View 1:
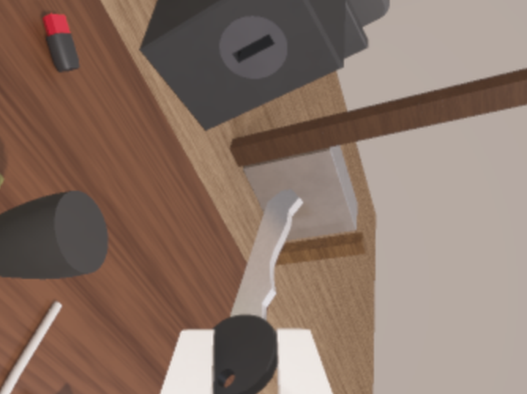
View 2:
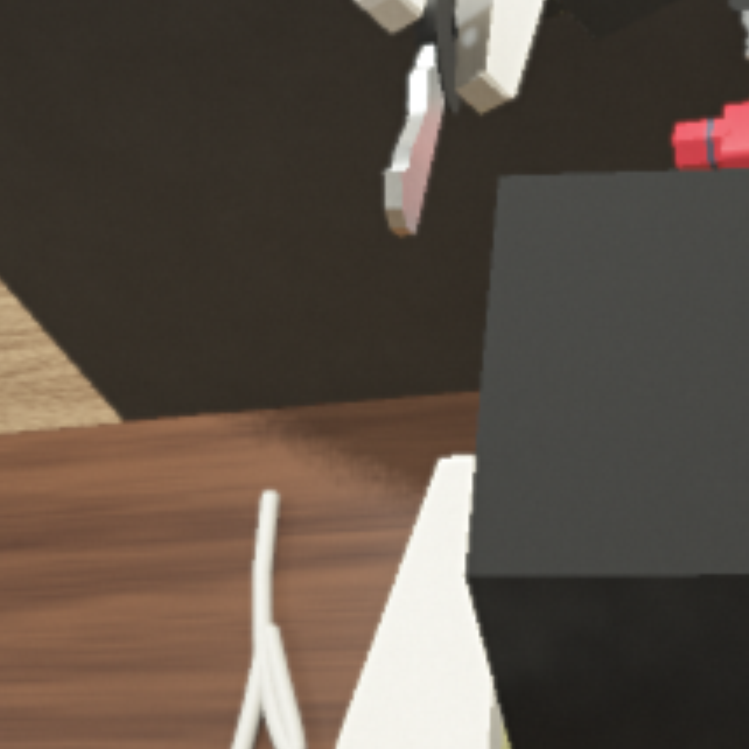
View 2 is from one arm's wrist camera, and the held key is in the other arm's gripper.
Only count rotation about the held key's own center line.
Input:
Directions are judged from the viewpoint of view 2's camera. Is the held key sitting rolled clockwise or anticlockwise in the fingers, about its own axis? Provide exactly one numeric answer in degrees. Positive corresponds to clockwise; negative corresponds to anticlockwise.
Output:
+30.6

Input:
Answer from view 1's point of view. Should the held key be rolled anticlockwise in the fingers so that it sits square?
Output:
No

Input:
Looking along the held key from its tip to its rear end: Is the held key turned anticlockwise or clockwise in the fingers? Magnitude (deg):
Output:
Clockwise, 30.6°
